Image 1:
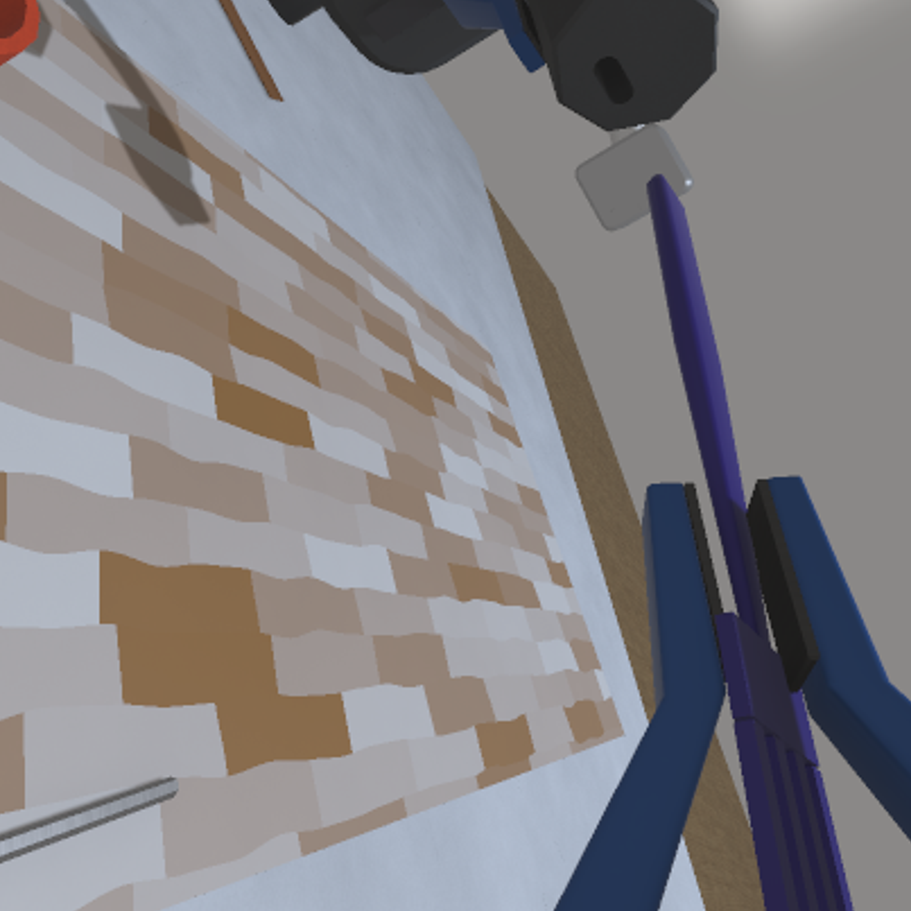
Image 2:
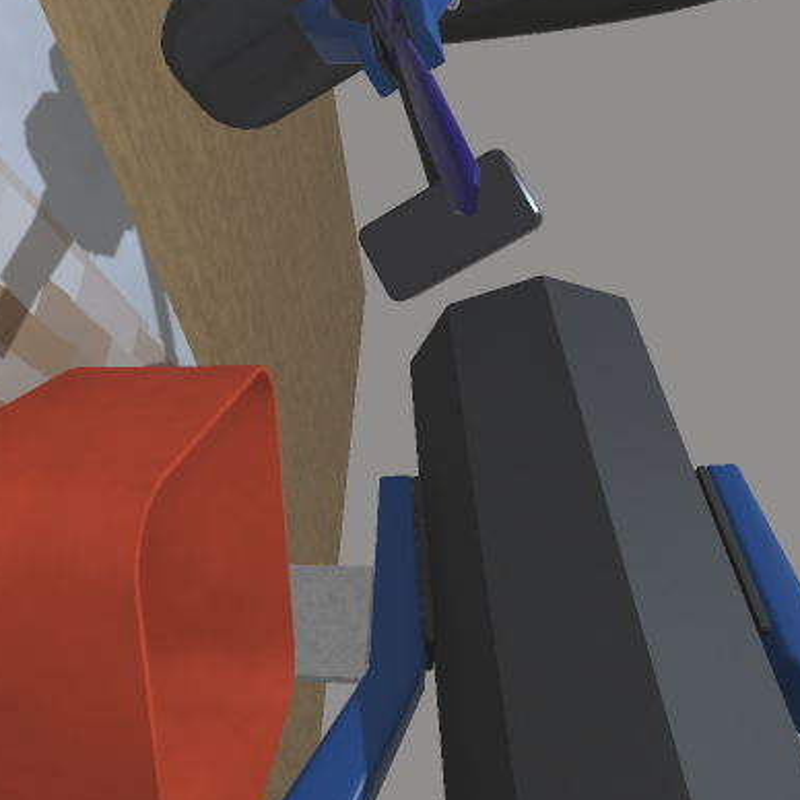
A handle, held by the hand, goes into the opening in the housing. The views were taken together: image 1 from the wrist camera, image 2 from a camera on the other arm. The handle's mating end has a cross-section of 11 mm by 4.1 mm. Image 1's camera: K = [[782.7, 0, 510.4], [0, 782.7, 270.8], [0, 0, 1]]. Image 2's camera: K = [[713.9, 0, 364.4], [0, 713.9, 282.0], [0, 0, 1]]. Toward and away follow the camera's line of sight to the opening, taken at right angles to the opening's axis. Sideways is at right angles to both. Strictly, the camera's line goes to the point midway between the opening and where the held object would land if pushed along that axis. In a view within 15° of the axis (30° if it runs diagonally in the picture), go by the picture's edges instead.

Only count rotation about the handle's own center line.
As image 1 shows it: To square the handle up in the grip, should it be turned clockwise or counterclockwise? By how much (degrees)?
clockwise, 31.9°
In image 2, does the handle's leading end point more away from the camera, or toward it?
toward
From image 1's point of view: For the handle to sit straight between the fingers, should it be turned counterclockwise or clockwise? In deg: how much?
clockwise, 31.9°
